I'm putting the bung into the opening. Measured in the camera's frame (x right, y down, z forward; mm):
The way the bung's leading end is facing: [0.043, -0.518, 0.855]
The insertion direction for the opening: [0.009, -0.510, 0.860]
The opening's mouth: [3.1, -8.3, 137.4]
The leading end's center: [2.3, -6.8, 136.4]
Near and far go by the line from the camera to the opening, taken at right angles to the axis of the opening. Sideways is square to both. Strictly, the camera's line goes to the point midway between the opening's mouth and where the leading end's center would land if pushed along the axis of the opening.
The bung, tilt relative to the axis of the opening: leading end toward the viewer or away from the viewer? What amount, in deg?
0°
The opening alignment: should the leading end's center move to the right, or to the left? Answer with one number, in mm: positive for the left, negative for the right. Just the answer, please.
-1
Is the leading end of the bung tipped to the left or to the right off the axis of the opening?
right
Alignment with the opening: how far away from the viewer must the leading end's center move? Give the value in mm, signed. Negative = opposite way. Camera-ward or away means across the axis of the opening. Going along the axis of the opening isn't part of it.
-1
